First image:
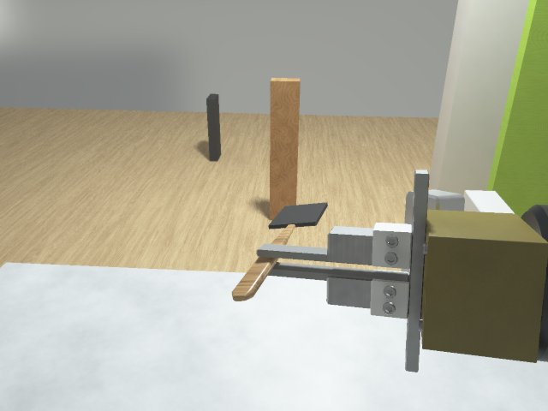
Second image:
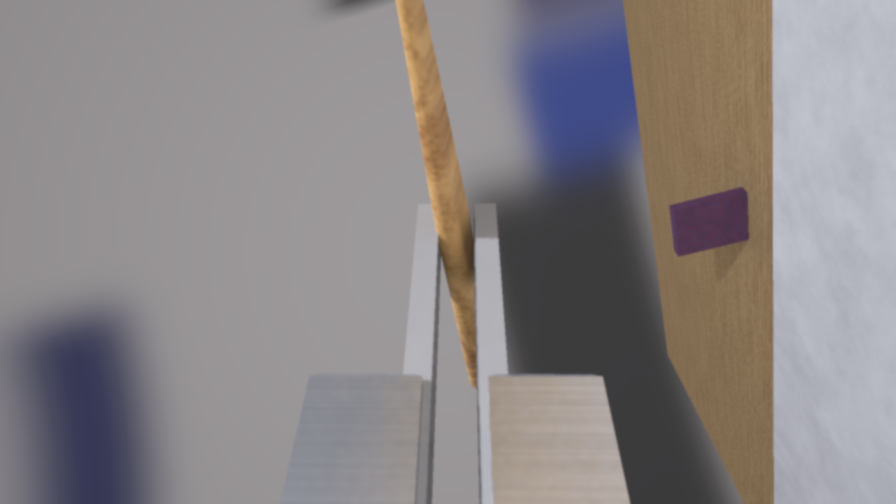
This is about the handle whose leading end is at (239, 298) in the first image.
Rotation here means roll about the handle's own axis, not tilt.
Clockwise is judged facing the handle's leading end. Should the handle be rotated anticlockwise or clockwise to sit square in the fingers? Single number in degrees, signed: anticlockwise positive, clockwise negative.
-8

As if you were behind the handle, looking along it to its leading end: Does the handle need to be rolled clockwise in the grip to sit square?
No

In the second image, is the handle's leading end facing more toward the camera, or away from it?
Away
